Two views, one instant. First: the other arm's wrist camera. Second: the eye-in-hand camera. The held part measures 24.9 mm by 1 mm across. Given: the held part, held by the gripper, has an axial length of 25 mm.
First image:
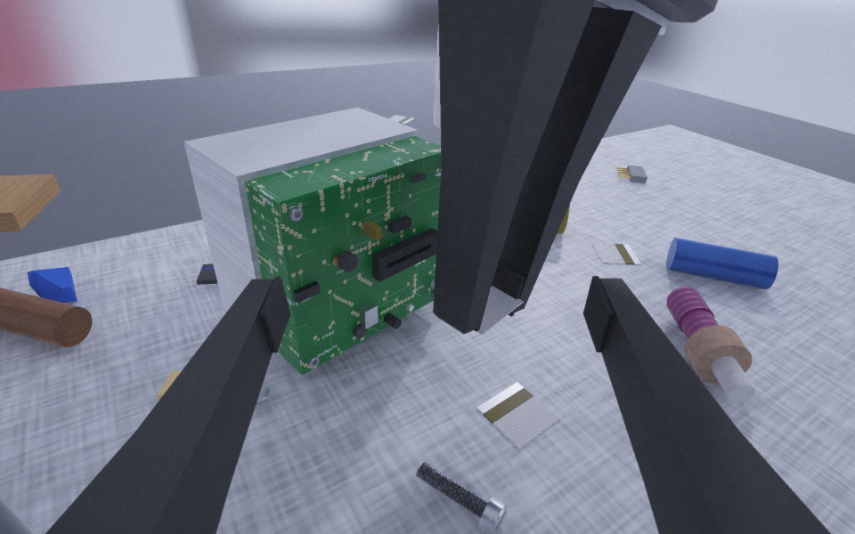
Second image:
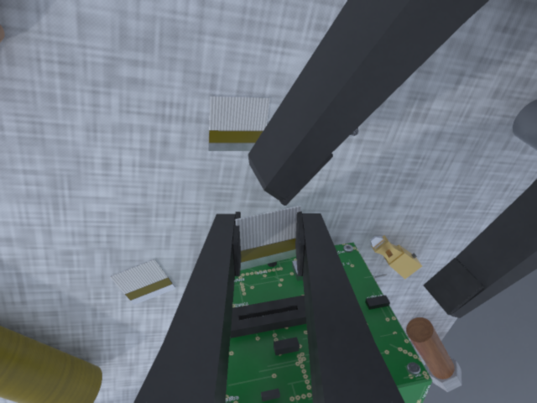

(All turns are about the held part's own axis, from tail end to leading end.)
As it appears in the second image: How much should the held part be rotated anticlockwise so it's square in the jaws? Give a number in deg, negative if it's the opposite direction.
-18.9
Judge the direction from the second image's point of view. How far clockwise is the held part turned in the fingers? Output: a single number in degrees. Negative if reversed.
-18.9
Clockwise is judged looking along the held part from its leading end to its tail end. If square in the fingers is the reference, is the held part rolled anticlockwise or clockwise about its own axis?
Clockwise
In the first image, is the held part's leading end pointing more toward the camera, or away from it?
Away
